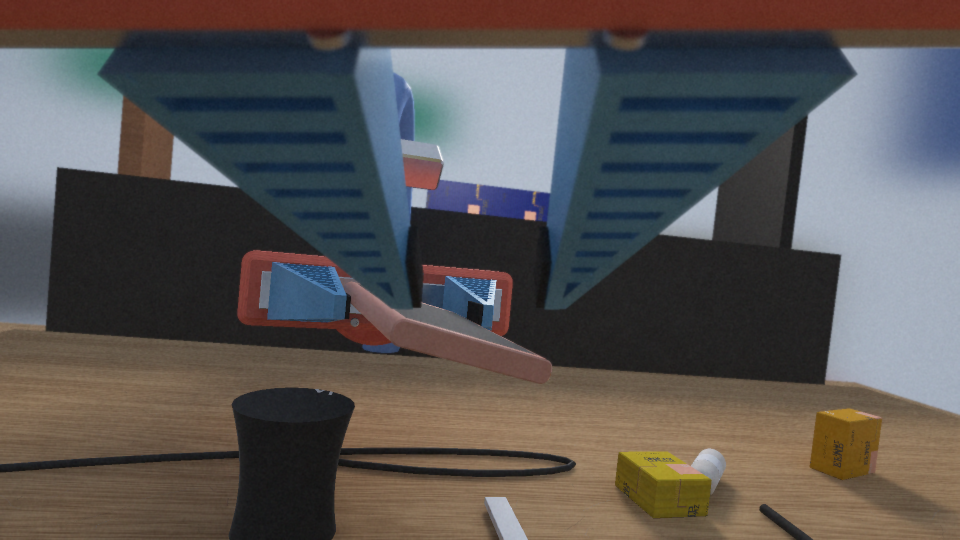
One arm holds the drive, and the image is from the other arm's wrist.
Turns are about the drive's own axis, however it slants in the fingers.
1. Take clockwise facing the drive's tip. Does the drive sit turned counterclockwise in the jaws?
no
